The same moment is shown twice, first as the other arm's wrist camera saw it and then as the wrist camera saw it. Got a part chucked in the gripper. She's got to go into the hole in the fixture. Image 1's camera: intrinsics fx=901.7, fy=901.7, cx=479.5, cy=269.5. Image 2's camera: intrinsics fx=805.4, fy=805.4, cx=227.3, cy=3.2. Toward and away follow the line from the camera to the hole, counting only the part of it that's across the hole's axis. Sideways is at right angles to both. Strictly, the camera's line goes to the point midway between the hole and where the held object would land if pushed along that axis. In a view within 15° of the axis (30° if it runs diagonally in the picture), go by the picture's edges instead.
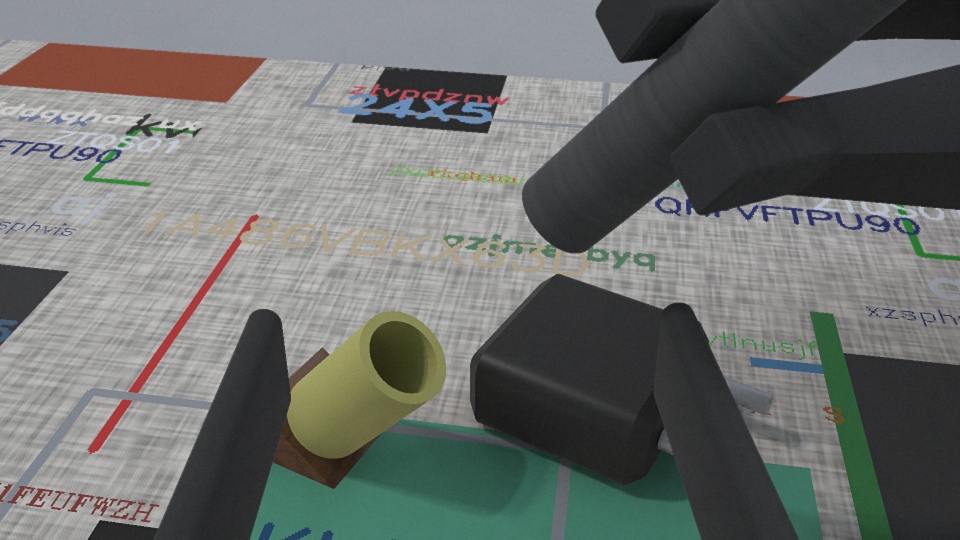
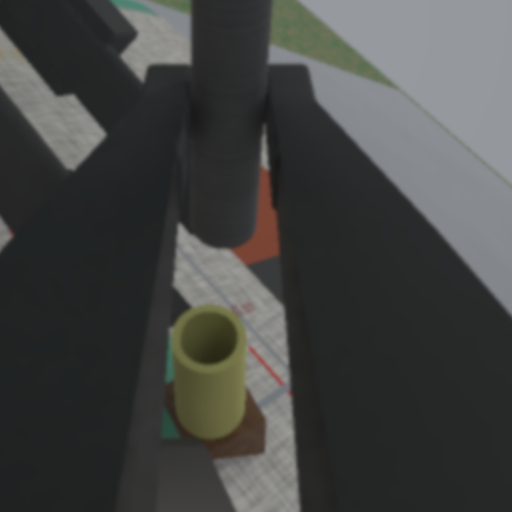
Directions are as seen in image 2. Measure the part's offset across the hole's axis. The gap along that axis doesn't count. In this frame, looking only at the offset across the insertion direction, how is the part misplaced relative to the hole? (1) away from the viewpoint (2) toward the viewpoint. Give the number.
2

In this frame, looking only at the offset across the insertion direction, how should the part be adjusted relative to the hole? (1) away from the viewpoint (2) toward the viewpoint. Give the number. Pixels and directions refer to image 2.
1

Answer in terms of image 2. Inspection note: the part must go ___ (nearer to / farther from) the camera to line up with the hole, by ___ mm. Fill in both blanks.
Farther from, 2.1 mm

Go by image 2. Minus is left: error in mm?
3.5 mm

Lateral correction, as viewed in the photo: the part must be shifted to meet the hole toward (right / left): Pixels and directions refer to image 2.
Left

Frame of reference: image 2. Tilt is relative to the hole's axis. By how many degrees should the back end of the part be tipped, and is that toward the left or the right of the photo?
1.6°, toward the left.
